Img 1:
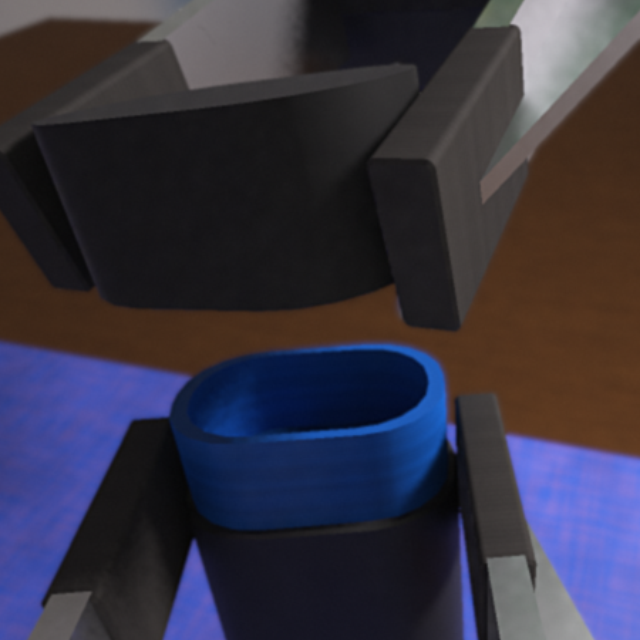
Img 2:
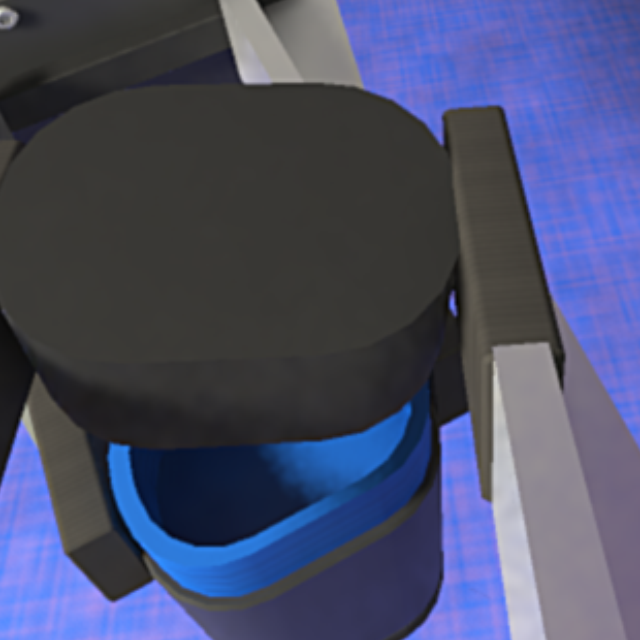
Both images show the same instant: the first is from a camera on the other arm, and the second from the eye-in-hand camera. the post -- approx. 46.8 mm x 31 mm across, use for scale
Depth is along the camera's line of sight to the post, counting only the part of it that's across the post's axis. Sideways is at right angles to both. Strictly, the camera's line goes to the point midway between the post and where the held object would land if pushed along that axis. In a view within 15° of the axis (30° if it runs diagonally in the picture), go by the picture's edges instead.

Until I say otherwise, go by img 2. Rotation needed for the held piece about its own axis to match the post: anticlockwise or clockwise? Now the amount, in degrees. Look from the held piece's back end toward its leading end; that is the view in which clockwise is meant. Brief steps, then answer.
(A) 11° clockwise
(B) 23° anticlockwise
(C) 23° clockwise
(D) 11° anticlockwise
Across its leading end, its midline runs from (41, 315) to (442, 299)
Matched to the post, that would run from (44, 392) to (420, 233)
So it's rolled about 23° clockwise
=> B
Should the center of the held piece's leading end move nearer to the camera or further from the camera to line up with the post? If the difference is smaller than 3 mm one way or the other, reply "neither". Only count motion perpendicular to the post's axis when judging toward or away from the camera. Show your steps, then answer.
Img 2: leading end at (245, 307), post at (271, 418)
Img 1: leading end at (270, 262), post at (310, 388)
Let g be the gap along the axis, d the offset away from img 2's camera, and s the offset to the right in img 2
s ≈ 1.7 mm
In img 2 it looks 13.9 mm out along the axis: 0.38 g + 0.93 d - 0.01 s = 13.9
In img 1 it looks 19.4 mm out along the axis: 0.87 g - 0.48 d + 0.12 s = 19.4
Solving: g = 24.7 mm, d = 4.9 mm
=> Nearer
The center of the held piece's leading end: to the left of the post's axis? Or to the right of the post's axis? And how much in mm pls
Right, 1.7 mm
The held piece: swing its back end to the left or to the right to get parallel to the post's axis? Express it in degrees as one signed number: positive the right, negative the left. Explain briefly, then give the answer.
Leading end at (245, 307)
20 mm back along its center line: (232, 224)
If it were straight, that would be at (216, 226)
The difference has a component of 15.6 px to the right
At about 9.04 px/mm, that's 15.6 / 9.04 = 1.7 mm
Its back end leans asin(1.7 / 20) = 5° that way, so its leading end points to the left
=> -5
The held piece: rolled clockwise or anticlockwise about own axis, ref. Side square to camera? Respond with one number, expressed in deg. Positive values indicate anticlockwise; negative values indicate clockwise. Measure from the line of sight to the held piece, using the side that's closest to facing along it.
-9
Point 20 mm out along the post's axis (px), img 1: (292, 280)
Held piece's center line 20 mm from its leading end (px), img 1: (233, 122)
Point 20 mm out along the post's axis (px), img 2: (250, 361)
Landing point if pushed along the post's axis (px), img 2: (271, 383)
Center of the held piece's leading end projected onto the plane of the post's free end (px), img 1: (295, 403)
